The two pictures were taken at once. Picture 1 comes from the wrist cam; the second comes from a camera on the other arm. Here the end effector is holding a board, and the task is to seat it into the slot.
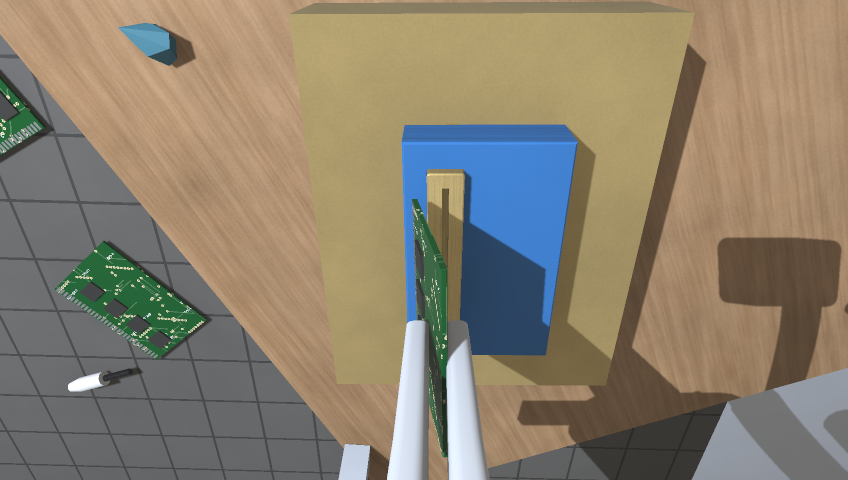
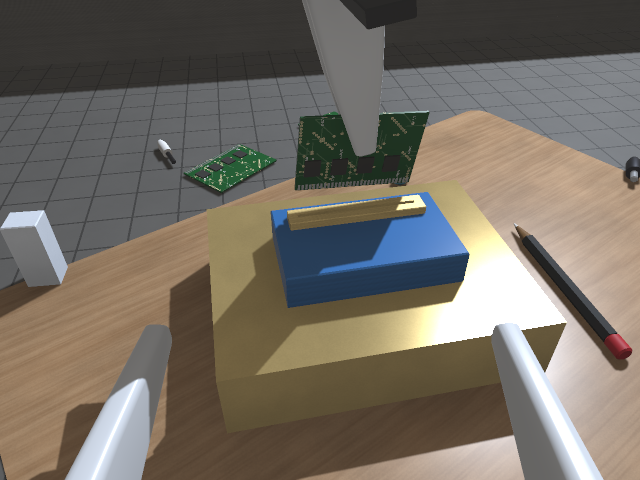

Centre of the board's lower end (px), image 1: (417,284)
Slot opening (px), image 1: (444,270)
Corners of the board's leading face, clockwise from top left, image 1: (412,202), (417,201), (421,354), (417,355)
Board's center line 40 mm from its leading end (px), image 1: (440,359)
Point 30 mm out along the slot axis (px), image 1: (446,324)
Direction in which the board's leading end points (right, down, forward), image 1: [-0.18, -0.44, 0.88]
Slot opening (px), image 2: (357,208)
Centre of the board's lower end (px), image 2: (352,185)
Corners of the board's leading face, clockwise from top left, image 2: (296,188), (405,180), (406,182), (297,190)
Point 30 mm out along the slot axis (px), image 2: (359,159)
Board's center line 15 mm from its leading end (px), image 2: (356,164)
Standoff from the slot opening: 9 mm
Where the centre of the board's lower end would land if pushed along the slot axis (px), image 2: (352,198)
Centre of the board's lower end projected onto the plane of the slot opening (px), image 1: (418,270)
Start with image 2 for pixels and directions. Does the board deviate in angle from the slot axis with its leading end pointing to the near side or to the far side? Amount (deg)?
Far side, 10 degrees
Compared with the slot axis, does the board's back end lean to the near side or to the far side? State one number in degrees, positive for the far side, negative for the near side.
-10
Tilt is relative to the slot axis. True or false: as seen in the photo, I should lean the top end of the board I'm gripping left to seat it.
True
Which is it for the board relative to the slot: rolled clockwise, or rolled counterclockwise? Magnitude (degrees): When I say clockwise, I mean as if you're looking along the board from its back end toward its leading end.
Counterclockwise, 1 degree
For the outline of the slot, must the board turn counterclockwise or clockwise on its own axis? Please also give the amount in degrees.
Clockwise, 1 degree
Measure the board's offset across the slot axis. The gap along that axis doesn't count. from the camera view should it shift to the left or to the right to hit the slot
to the right
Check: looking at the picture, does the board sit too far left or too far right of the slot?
Too far left
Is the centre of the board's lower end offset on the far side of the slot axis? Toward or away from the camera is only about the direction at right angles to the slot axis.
Yes
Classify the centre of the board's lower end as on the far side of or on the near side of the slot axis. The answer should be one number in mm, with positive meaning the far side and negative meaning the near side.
9
